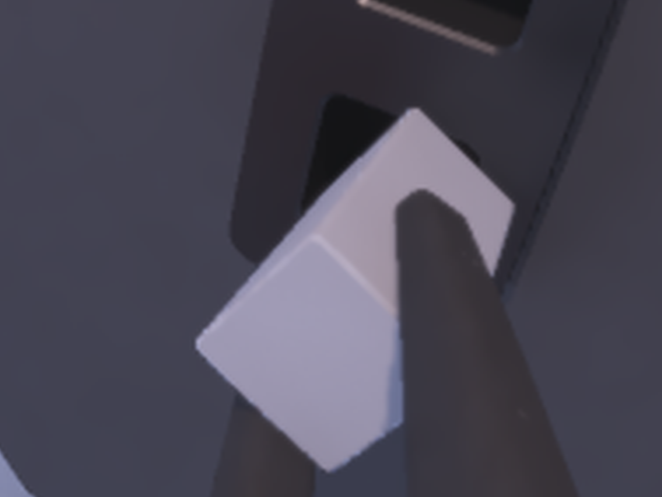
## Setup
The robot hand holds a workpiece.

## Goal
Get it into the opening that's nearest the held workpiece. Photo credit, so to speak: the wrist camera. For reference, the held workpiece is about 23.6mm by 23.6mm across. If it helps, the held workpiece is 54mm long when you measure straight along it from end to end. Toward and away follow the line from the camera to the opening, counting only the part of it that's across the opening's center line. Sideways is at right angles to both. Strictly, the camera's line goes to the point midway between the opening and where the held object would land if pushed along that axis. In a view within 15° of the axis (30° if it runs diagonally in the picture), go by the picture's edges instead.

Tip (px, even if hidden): (417, 201)
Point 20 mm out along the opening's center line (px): (336, 250)
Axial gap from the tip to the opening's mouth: 2.5 mm
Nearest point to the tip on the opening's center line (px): (376, 197)
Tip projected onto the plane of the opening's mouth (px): (422, 194)
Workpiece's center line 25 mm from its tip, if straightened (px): (361, 283)

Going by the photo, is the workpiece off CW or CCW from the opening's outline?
It's off 26° CW.

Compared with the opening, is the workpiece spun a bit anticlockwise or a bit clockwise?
clockwise

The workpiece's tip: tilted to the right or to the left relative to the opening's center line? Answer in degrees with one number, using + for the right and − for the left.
-1

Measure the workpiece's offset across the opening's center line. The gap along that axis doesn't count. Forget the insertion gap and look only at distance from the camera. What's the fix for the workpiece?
Move it away from the camera.

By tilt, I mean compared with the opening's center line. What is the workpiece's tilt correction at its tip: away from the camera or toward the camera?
The tip needs 11° toward the camera.
